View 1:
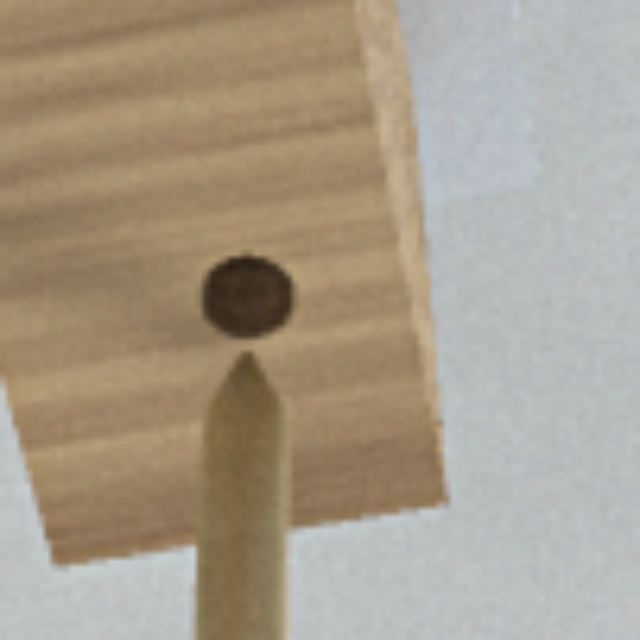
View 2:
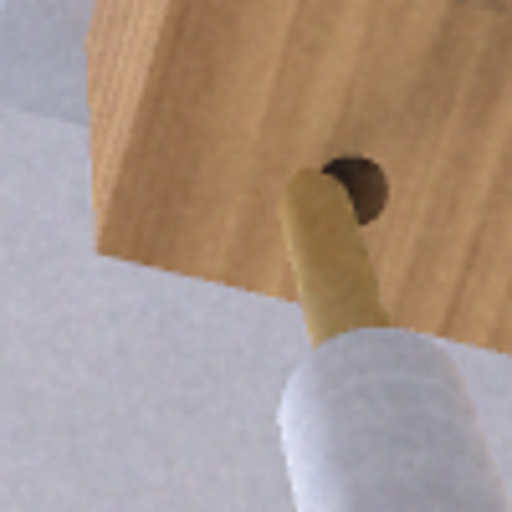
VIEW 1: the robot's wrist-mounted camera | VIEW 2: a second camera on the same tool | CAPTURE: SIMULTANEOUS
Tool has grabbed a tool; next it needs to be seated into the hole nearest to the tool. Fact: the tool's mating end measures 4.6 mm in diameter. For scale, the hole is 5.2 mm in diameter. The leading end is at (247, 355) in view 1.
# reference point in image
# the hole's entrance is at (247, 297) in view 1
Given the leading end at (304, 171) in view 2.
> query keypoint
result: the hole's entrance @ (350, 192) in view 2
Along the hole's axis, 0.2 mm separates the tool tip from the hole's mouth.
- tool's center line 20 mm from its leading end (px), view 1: (241, 565)
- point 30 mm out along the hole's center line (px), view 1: (249, 617)
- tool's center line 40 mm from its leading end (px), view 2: (377, 421)
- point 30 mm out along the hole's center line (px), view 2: (410, 380)
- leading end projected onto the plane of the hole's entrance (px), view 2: (303, 170)
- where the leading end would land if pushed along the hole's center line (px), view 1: (247, 353)
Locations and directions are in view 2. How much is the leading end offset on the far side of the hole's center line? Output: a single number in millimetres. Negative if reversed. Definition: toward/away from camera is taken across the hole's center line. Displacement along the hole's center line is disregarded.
-2.4
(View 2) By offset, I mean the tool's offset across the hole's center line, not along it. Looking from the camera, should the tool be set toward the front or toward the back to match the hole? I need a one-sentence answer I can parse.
It should be set toward the back.
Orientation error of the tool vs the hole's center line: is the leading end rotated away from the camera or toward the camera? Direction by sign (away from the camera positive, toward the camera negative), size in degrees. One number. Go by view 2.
1
